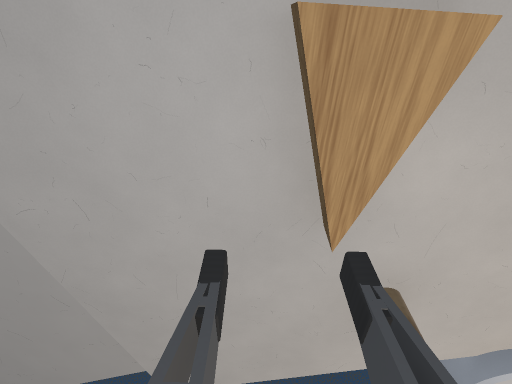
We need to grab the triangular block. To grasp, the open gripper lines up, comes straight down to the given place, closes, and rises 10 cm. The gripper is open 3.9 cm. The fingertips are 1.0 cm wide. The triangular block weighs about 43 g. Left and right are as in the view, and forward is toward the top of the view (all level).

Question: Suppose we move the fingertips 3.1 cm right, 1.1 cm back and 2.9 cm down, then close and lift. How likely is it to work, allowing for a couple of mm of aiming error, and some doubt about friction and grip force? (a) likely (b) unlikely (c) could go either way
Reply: b
